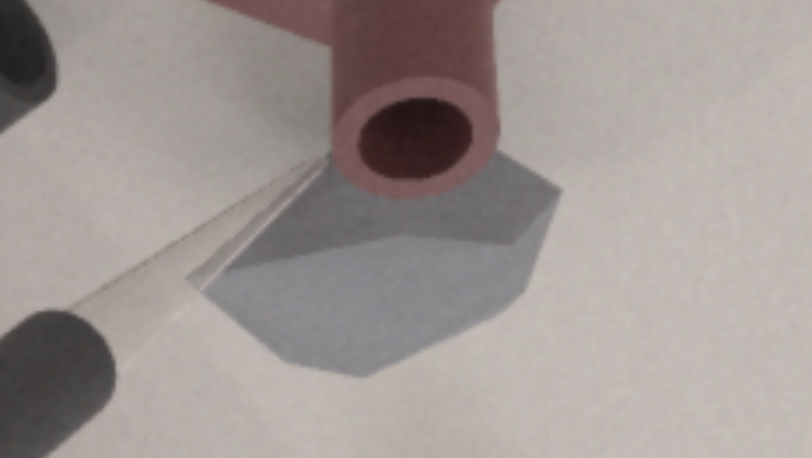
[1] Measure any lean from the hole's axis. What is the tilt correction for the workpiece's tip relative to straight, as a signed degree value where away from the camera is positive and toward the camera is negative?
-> -25°
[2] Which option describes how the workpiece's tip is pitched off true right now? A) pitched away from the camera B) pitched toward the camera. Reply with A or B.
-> A
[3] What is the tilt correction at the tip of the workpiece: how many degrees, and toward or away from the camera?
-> 25° toward the camera
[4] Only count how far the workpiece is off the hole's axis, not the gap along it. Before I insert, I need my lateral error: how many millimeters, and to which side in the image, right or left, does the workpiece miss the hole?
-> 8 mm, left
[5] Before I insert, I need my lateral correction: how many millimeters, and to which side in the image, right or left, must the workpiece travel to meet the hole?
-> 8 mm, right
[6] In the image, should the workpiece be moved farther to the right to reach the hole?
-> Yes
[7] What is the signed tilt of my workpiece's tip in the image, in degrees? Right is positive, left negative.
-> 22°
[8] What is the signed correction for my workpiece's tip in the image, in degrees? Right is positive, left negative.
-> -22°
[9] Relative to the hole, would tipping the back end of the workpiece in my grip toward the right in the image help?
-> Yes
